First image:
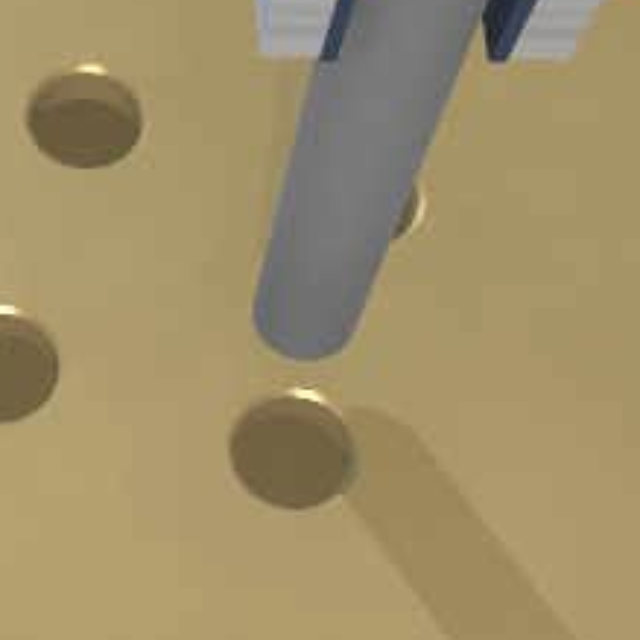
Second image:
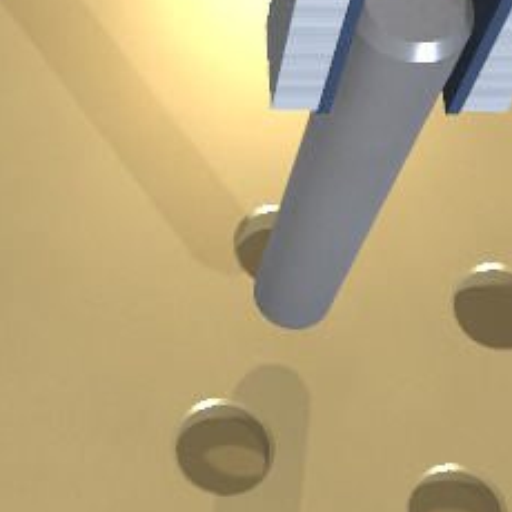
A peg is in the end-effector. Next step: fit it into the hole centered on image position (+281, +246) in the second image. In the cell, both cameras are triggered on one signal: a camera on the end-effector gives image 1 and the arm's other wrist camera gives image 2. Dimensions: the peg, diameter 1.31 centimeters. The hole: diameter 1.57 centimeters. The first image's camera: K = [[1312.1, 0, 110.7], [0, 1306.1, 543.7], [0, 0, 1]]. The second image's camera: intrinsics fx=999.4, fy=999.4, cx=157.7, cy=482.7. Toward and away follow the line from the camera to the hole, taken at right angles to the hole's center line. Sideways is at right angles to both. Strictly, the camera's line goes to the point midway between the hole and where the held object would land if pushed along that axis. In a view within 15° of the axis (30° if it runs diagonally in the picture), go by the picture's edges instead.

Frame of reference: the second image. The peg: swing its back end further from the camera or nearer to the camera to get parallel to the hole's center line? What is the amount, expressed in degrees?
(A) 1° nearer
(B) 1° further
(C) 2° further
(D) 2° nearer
C
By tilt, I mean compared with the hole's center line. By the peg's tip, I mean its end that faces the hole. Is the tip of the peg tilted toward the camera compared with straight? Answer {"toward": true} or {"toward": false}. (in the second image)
{"toward": false}
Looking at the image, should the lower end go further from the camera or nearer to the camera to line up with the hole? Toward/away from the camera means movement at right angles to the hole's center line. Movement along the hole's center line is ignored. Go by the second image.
further
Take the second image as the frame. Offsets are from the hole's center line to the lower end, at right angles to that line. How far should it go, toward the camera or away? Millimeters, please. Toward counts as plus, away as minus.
-13.8 mm
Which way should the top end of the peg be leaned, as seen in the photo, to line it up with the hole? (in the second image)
Left
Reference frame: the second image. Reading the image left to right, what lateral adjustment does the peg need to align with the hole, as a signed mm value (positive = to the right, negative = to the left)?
-4.3 mm
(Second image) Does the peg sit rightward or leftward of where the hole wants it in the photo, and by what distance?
Rightward, 4.3 mm
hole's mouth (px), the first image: [295, 449]
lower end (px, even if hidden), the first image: [302, 319]
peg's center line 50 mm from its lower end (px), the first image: [392, 42]
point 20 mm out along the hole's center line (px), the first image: [325, 385]
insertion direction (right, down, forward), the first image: [-0.04, 0.30, 0.95]
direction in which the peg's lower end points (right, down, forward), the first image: [-0.03, 0.34, 0.94]
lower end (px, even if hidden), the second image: [291, 296]
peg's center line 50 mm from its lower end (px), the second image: [370, 107]
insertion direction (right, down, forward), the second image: [-0.04, 0.31, 0.95]
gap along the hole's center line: 8.1 mm
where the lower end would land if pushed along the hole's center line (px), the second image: [283, 319]
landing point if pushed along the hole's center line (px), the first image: [291, 347]
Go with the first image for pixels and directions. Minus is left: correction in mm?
5.7 mm
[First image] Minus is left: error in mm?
-5.7 mm
